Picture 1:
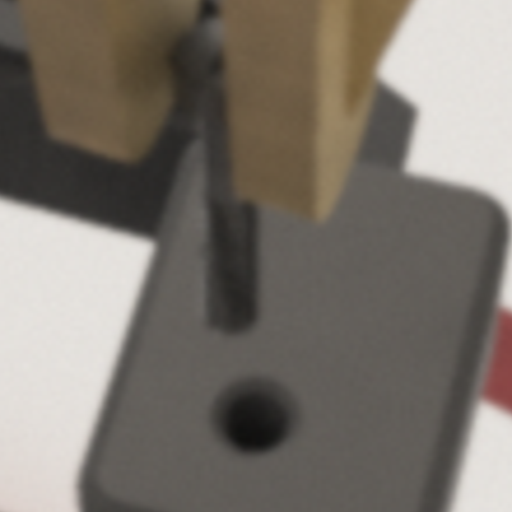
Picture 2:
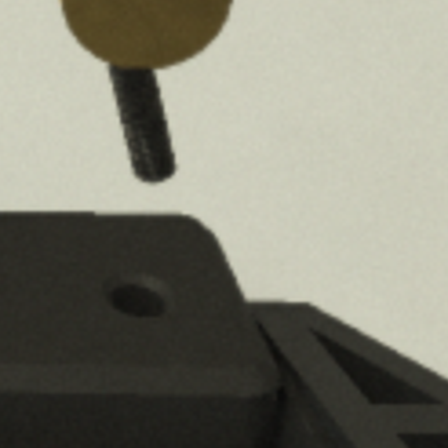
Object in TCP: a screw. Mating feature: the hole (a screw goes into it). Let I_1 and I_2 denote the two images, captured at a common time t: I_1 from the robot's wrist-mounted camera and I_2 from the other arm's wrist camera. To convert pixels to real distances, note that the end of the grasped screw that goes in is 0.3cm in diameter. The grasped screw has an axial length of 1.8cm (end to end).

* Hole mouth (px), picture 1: (255, 418)
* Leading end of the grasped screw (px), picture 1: (231, 317)
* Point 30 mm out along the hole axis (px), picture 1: (257, 144)
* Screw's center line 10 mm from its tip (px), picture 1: (228, 177)
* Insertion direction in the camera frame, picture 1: [0.02, 0.55, 0.84]
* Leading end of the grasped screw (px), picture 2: (155, 170)
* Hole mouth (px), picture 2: (138, 294)
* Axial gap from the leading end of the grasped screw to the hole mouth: 11.2 mm
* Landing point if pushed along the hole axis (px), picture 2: (140, 306)
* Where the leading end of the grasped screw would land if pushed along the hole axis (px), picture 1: (232, 409)

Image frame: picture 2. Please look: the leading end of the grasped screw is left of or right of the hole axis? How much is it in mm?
0.2 mm right

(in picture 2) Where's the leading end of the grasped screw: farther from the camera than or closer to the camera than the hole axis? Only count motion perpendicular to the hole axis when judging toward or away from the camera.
Closer

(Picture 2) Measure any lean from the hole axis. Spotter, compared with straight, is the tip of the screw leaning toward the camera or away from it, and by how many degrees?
Away from the camera, 10°

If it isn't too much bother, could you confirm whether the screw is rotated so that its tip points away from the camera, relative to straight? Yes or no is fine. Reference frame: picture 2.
Yes
